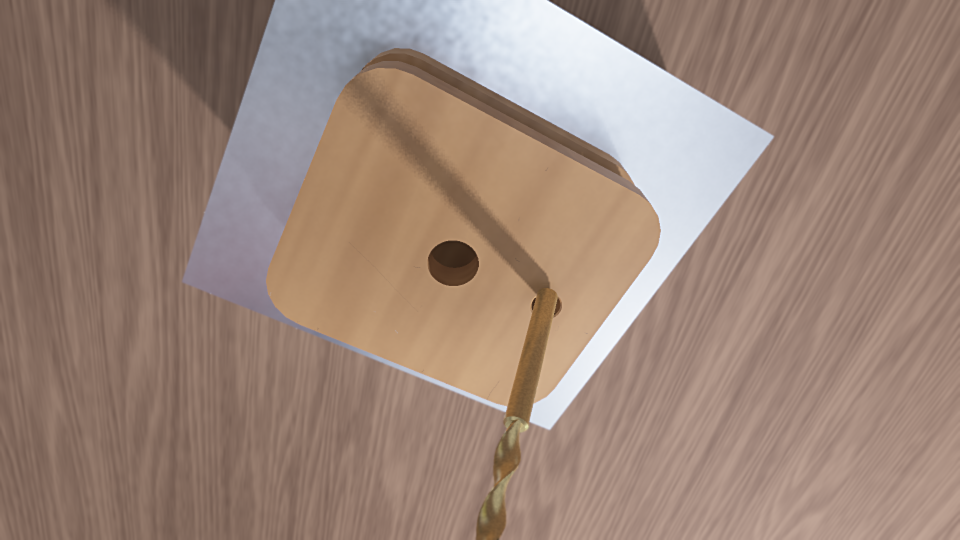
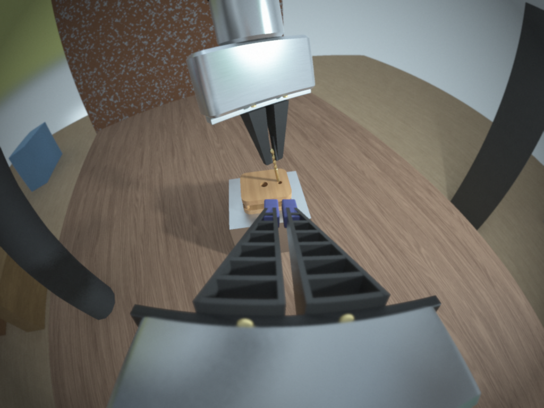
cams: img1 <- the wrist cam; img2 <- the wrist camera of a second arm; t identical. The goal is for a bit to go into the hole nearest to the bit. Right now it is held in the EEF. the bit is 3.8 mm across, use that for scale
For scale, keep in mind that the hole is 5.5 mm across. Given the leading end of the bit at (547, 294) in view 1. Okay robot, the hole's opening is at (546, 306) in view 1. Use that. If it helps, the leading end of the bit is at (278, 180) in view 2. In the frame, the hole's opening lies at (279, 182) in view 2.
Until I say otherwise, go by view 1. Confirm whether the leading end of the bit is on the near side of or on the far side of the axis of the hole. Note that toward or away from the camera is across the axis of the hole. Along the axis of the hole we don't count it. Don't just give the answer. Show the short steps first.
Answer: View 1: leading end at (547, 294), hole at (546, 306)
View 2: leading end at (278, 180), hole at (279, 182)
Let g be the gap along the axis, d the offset away from view 1's camera, and s the offset to the right in view 1
s ≈ 0.8 mm
In view 1 it looks -2.1 mm out along the axis: 0.53 g + 0.85 d - 0.01 s = -2.1
In view 2 it looks 2.2 mm out along the axis: 0.74 g - 0.44 d + 0.52 s = 2.2
Solving: g = 0.7 mm, d = -2.9 mm
Answer: near side
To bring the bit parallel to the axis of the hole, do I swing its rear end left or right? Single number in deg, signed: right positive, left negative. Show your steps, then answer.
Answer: Leading end at (547, 294)
30 mm back along its center line: (514, 429)
If it were straight, that would be at (573, 402)
The difference has a component of 64.6 px left
At about 6.95 px/mm, that's 64.6 / 6.95 = 9.3 mm
Its rear end leans asin(9.3 / 30) = 18° that way, so its leading end points right
Answer: 18
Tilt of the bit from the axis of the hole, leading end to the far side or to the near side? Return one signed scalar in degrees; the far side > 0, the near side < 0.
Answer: -9
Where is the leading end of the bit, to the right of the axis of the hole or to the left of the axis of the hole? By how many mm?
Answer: right, 0.8 mm
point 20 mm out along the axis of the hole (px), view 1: (560, 372)
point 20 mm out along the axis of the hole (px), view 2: (279, 169)
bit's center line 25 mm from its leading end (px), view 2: (276, 170)
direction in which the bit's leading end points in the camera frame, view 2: [0.13, 0.37, 0.92]
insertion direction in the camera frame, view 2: [0.05, 0.67, 0.74]
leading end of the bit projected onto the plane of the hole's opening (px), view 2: (278, 181)
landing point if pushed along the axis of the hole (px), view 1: (547, 292)
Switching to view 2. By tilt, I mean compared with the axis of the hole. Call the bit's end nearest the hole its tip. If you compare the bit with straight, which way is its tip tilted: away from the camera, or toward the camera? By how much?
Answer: Away from the camera, 20 degrees
